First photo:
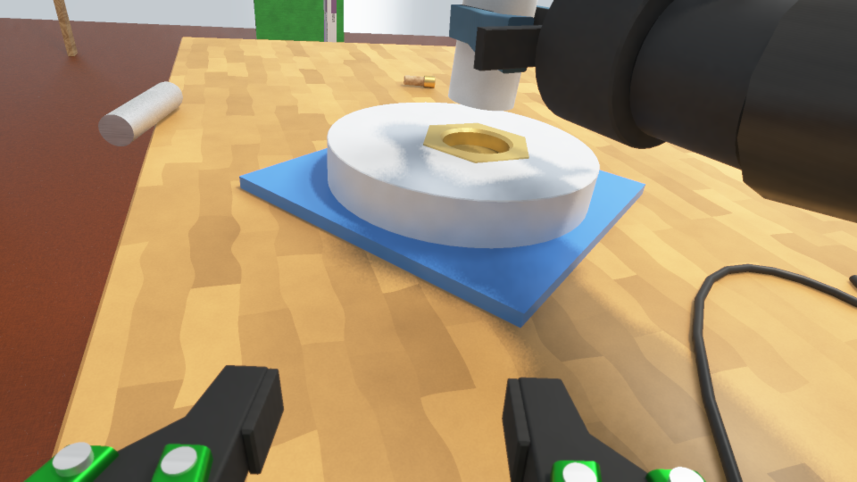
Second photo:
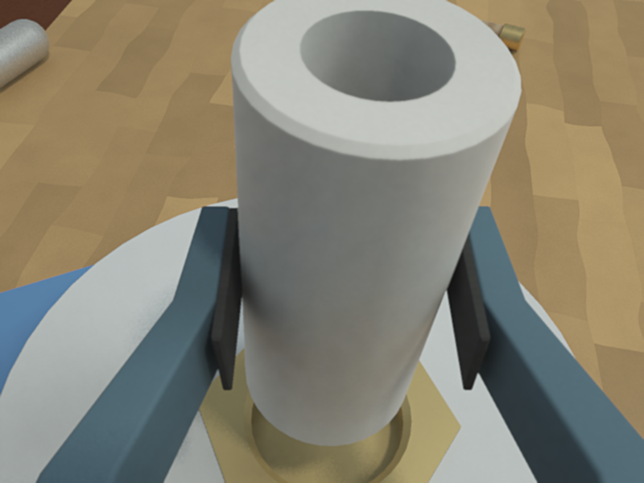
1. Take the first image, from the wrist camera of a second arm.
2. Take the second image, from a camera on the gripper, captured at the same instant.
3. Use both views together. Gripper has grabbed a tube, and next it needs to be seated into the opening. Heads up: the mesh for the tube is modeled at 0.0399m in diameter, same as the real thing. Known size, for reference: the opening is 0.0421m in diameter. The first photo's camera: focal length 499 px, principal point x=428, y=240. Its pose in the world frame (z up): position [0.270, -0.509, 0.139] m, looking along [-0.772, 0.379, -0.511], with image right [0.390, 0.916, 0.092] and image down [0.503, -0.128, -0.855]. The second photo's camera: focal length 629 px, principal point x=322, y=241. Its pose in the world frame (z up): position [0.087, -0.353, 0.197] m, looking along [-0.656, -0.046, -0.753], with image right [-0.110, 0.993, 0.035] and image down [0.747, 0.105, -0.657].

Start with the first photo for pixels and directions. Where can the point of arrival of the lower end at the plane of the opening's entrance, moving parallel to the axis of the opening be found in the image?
x=475, y=140

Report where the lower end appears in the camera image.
x=480, y=100

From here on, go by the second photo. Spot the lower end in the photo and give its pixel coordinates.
x=327, y=366

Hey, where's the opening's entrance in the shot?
x=327, y=412

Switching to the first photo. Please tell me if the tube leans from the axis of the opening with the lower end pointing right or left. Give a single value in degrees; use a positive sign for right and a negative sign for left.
-3

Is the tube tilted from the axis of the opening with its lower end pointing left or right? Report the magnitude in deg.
left, 3 deg

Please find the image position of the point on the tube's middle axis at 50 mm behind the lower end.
x=498, y=9

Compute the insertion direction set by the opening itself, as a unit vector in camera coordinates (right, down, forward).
[-0.09, 0.85, 0.51]

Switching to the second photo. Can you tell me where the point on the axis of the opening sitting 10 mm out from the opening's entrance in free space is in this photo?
x=329, y=395

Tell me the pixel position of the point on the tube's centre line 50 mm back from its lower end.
x=348, y=234

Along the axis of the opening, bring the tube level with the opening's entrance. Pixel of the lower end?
x=323, y=412

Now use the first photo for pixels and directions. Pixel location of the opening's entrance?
x=476, y=140

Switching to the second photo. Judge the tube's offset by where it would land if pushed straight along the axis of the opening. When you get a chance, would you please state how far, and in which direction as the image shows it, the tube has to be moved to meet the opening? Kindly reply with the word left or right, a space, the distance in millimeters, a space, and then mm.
right 1 mm

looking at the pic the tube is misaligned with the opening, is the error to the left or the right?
to the left
